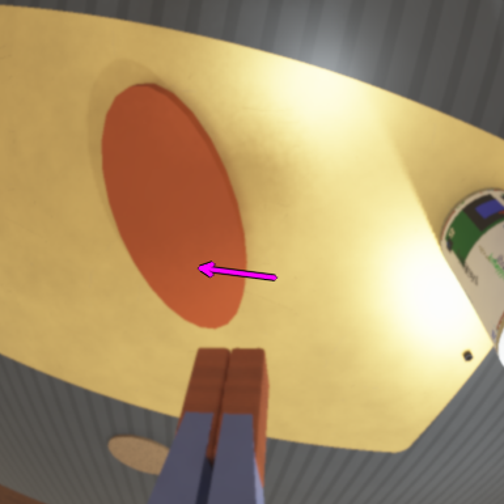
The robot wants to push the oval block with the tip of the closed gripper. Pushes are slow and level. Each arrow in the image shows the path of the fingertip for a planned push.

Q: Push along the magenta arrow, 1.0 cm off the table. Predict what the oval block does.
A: It slides, and turns clockwise by about 15° (seen from above).
